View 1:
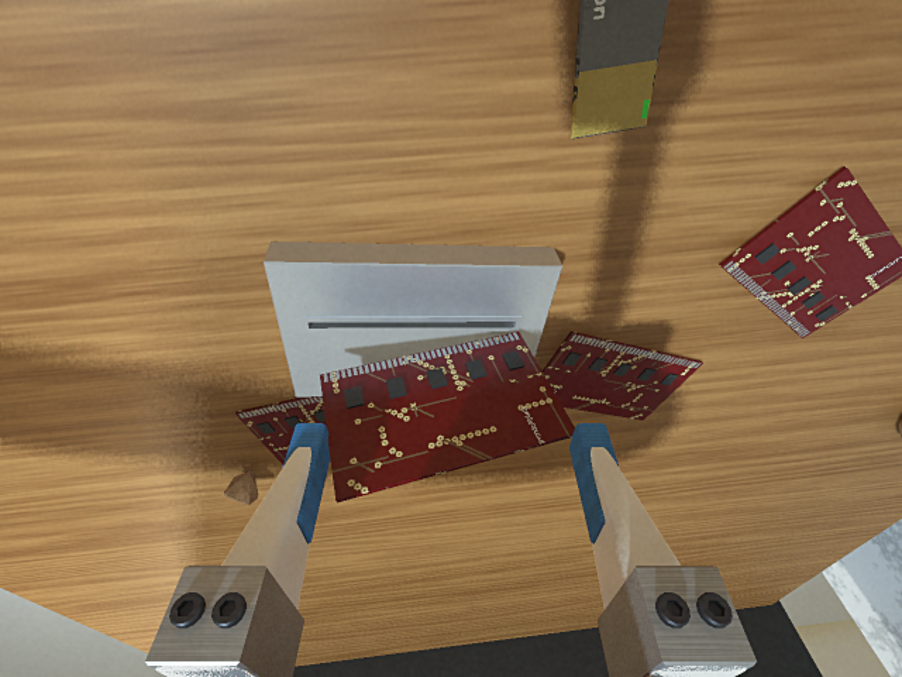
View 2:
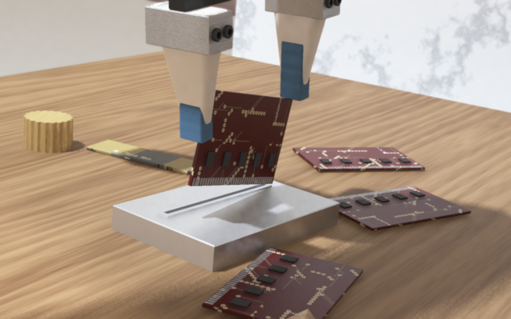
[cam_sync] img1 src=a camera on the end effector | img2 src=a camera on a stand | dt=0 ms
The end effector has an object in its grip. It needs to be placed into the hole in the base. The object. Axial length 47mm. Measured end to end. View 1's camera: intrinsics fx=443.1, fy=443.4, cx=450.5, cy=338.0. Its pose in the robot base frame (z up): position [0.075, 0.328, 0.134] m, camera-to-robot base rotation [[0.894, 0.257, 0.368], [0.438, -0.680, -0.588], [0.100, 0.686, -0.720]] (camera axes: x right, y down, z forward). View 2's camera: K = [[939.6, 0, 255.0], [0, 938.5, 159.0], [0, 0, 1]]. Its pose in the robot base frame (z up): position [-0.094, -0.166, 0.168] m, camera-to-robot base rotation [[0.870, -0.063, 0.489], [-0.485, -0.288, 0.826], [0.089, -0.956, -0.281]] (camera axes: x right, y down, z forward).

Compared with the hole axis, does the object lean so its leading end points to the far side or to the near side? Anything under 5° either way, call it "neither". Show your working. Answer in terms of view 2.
Leading end at (232, 184)
30 mm back along its center line: (246, 127)
If it were straight, that would be at (237, 127)
The difference has a component of 2.1 px to the far side
At about 0.5 px/mm, that's 2.1 / 0.5 = 4.2 mm
Its rear end leans asin(4.2 / 30) = 8° that way, so its leading end points to the near side
=> Near side
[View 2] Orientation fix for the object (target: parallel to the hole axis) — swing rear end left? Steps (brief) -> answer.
Leading end at (232, 184)
30 mm back along its center line: (246, 127)
If it were straight, that would be at (237, 127)
The difference has a component of 8.7 px right
At about 2.02 px/mm, that's 8.7 / 2.02 = 4.3 mm
Its rear end leans asin(4.3 / 30) = 8° that way, so its leading end points left
=> Yes
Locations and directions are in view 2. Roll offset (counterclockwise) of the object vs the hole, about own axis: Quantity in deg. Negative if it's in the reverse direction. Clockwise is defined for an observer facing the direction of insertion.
+5
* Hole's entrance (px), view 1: (414, 325)
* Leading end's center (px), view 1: (424, 353)
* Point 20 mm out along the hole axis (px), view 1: (417, 365)
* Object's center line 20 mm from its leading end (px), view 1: (439, 395)
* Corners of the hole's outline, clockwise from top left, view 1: (308, 322), (514, 321), (513, 327), (309, 328)
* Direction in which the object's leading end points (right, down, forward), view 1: [-0.29, -0.69, 0.67]
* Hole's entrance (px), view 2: (217, 197)
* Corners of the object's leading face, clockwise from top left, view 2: (189, 185), (268, 183), (270, 184), (192, 186)
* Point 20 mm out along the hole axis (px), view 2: (221, 160)
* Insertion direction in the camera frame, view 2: [-0.09, 0.96, 0.28]
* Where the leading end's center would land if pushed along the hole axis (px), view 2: (231, 199)
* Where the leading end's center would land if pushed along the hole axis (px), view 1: (422, 337)
